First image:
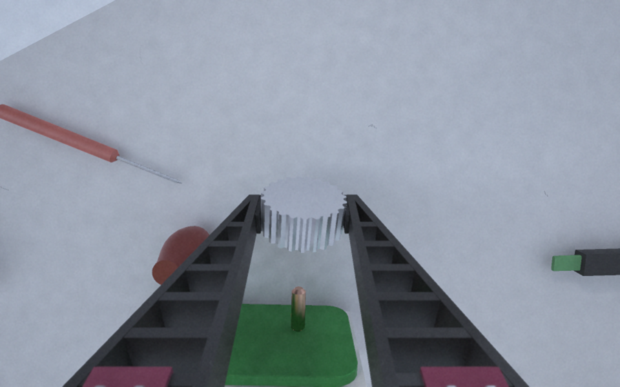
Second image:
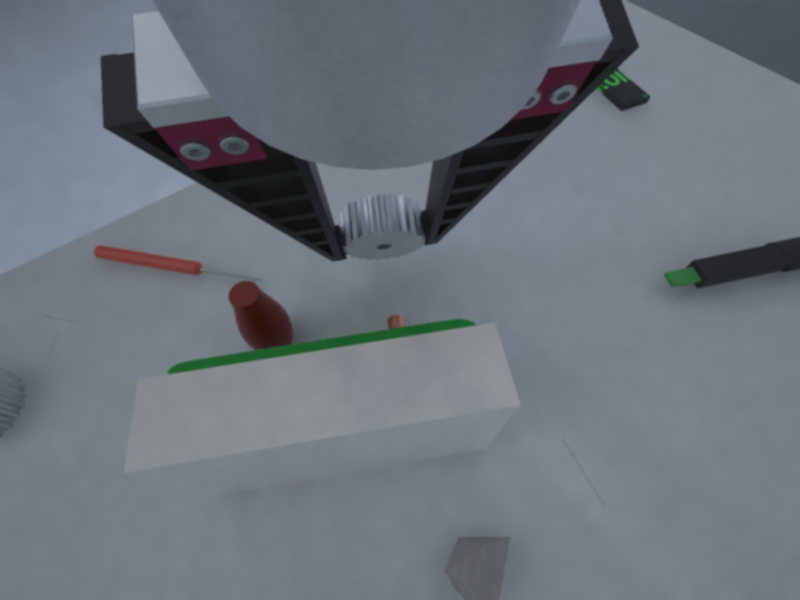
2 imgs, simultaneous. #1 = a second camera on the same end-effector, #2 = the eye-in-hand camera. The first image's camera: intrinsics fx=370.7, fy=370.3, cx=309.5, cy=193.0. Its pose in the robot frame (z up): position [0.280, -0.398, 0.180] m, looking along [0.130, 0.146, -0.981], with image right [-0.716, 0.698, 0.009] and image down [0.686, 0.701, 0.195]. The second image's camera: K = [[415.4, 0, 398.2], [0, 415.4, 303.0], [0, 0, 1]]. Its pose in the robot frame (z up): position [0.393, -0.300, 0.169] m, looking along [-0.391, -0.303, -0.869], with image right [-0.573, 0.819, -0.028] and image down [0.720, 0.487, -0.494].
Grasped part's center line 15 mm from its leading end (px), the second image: [380, 212]
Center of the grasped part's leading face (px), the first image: [301, 227]
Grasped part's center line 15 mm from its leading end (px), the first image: [304, 195]
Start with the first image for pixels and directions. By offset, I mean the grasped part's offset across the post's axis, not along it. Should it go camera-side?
No.
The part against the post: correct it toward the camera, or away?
away
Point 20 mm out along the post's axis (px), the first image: [299, 245]
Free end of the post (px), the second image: [394, 316]
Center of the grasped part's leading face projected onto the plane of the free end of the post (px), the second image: [395, 309]
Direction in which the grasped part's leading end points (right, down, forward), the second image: [0.12, 0.97, -0.20]
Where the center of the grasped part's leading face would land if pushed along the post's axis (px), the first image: [300, 293]
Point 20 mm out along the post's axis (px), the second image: [386, 273]
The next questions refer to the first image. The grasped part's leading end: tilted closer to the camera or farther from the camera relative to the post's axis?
Farther
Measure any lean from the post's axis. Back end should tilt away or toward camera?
away
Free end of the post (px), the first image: [298, 288]
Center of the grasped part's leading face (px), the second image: [384, 246]
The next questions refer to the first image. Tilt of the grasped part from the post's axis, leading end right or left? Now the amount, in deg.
Left, 2.5 deg
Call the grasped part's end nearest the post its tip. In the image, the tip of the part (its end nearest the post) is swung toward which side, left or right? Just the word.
left
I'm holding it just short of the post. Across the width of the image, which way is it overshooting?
To the right.
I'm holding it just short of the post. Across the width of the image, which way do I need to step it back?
To the left.
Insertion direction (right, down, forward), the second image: [0.16, 0.86, -0.49]
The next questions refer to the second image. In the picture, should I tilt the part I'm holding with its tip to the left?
No
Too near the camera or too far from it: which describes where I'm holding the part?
Too near the camera.
